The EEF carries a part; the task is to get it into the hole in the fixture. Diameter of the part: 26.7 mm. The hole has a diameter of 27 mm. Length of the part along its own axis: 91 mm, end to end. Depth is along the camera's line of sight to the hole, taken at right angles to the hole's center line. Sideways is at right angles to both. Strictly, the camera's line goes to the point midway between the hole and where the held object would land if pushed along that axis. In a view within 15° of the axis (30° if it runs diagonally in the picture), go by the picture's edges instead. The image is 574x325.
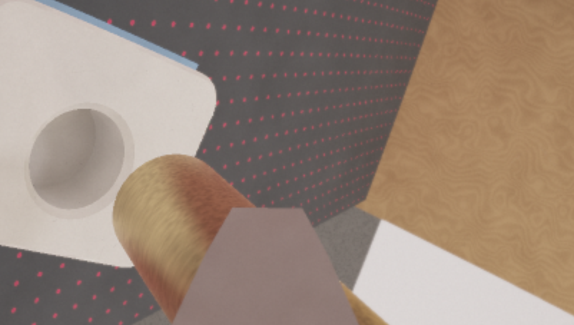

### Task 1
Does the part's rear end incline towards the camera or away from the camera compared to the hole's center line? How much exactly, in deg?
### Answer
9° towards

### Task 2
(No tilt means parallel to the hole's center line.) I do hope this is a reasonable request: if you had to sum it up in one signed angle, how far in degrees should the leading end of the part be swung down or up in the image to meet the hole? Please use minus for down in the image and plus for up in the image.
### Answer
-8°

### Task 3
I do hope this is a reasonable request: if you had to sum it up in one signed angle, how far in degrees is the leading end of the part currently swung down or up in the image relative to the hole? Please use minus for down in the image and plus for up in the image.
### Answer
+8°

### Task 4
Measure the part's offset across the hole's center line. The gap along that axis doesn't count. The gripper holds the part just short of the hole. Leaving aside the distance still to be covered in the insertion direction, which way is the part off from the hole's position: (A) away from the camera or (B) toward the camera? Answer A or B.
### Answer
A

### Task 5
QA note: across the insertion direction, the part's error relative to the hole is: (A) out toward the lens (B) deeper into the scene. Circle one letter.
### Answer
B

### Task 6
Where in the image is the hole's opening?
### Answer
(81, 162)

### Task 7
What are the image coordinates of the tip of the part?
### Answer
(167, 208)

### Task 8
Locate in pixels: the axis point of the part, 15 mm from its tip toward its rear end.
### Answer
(191, 236)

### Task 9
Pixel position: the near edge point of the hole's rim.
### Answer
(43, 134)

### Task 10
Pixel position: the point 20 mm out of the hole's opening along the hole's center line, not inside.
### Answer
(117, 189)

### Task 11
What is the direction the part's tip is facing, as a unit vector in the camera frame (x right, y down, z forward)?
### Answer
[-0.46, -0.44, 0.77]

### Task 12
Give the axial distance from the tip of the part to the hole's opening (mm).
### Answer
28

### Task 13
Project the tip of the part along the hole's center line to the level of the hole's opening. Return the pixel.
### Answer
(111, 168)

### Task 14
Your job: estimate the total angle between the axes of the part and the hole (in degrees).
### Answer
12
